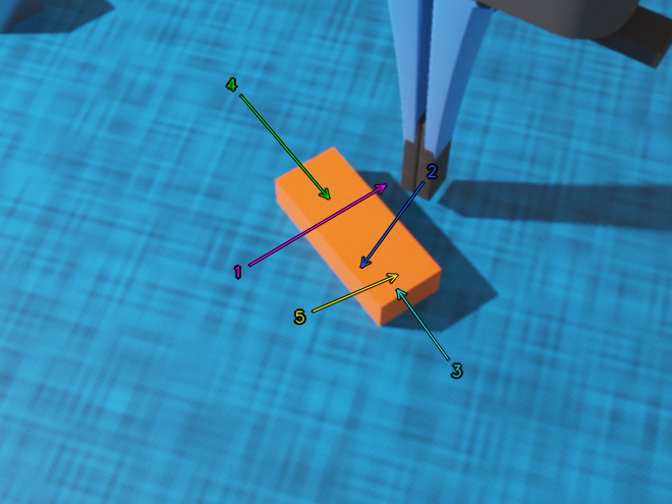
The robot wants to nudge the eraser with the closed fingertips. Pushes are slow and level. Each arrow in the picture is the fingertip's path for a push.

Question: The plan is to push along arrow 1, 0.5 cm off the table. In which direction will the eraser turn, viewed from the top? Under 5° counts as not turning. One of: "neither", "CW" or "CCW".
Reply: CW
